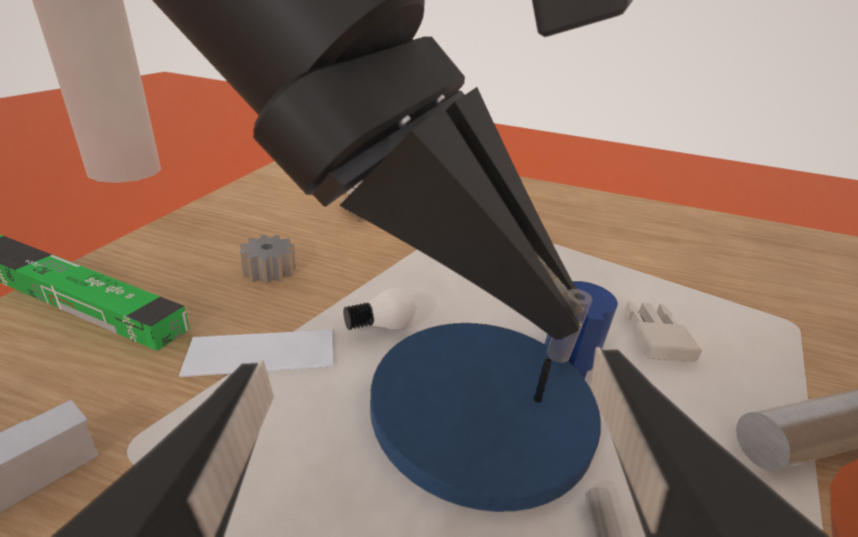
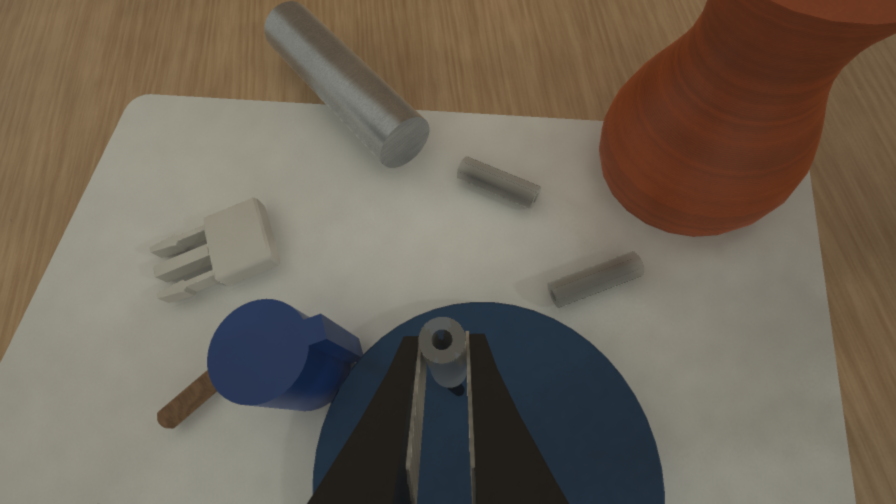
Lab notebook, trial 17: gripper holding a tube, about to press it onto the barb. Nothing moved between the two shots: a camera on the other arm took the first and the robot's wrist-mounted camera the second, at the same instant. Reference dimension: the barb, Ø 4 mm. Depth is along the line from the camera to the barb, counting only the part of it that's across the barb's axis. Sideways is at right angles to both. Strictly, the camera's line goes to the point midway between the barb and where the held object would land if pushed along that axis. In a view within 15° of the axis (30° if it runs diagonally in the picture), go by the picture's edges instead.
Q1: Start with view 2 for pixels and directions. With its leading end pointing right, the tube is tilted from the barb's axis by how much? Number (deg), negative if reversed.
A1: -3

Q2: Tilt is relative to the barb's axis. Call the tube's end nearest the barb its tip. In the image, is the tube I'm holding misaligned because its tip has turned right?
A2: No

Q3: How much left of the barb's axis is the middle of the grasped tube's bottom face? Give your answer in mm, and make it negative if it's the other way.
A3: 0.0

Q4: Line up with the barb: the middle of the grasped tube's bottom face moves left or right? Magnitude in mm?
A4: 0.0 mm

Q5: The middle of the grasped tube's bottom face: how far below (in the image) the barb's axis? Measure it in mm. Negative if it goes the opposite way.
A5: -3.2

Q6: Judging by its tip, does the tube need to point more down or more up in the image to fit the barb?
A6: up
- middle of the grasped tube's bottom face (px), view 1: (557, 354)
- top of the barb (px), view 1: (548, 360)
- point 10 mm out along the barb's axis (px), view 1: (553, 343)
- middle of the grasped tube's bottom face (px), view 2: (449, 369)
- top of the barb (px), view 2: (451, 382)
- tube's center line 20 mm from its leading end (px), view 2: (445, 353)
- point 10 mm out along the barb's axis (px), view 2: (447, 378)
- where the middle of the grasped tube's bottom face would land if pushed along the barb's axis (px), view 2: (451, 371)
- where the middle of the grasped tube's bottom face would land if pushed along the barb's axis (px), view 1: (555, 362)

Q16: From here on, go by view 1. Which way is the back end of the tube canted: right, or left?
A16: It's canted right.

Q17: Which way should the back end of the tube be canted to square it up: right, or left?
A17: It should be canted left.

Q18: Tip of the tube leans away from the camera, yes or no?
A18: Yes

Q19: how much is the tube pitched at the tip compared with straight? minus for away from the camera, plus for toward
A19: -3°
